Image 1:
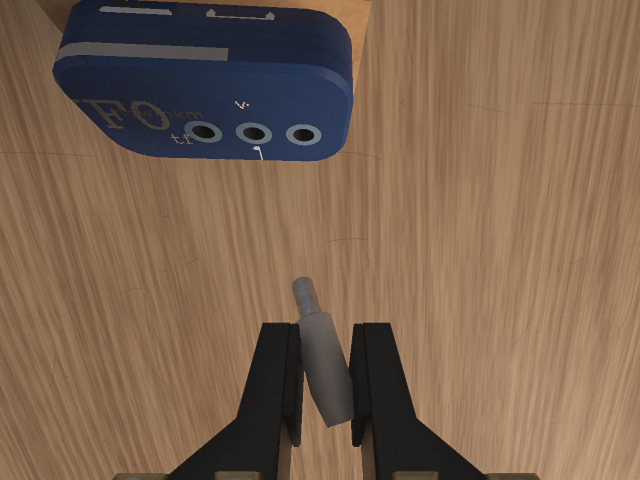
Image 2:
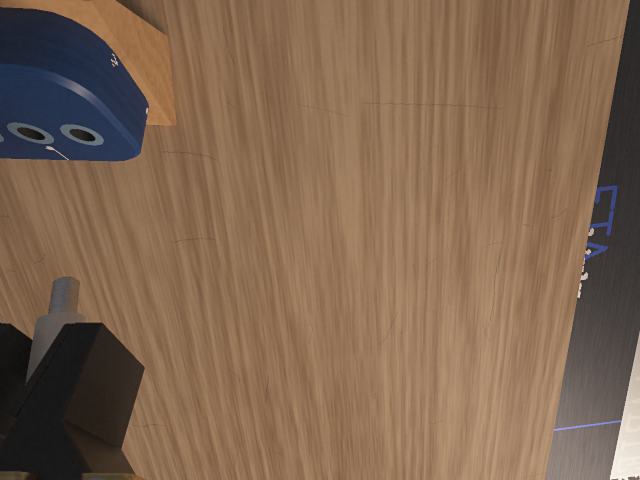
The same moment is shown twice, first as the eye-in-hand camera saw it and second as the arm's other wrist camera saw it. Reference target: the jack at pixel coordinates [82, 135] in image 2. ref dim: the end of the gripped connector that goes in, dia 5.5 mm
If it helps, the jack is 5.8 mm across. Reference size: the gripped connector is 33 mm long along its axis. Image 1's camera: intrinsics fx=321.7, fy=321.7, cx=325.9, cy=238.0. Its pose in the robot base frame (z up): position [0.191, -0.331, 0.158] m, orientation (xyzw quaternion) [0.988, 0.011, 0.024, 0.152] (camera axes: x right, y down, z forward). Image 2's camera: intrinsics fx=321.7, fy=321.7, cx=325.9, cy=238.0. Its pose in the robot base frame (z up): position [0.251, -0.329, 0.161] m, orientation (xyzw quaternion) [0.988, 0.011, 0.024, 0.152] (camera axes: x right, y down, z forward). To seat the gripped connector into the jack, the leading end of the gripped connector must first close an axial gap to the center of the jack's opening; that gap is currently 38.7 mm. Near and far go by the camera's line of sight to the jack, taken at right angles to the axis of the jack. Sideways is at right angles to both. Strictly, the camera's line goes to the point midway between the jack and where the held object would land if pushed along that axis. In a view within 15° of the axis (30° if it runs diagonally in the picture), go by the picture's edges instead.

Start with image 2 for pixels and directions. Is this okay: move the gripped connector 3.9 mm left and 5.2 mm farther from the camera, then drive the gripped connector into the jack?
No. That move goes the wrong way. Swing the gripped connector's rear end 4° left and 22° farther from the camera, pivoting on its leading end. Shift the gripped connector 3.9 mm left and 5.2 mm closer to the camera. Then push it straight in.
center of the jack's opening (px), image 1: x=303, y=135
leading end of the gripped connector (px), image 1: x=301, y=280
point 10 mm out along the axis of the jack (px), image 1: x=302, y=168
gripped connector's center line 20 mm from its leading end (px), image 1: x=323, y=357
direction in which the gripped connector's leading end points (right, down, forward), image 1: [-0.29, -0.82, 0.49]
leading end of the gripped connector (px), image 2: x=66, y=280
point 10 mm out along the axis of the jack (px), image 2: x=74, y=168
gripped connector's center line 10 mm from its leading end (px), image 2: x=62, y=316
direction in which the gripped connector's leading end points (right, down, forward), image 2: [-0.29, -0.82, 0.49]
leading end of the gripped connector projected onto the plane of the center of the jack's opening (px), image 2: x=97, y=148
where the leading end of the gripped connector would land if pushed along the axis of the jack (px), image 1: x=303, y=148
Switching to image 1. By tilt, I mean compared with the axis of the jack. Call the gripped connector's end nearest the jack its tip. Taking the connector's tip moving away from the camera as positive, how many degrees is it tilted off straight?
16°
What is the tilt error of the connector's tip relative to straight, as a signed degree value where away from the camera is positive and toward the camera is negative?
+16°
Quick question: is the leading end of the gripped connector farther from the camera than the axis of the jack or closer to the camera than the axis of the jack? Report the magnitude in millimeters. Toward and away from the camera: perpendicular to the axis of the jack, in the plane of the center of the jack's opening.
6.5 mm farther
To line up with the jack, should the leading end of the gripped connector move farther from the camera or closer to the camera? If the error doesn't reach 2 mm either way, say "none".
closer
